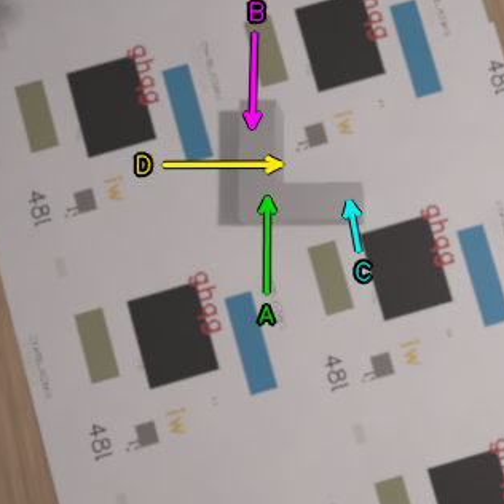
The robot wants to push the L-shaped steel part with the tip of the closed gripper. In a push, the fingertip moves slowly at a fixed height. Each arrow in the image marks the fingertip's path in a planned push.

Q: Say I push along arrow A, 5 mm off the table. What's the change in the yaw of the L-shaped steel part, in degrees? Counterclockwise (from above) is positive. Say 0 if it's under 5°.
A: -29

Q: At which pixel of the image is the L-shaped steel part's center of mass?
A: (286, 181)

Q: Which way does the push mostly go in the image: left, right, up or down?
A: up

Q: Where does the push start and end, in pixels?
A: From (266, 292) to (267, 198)
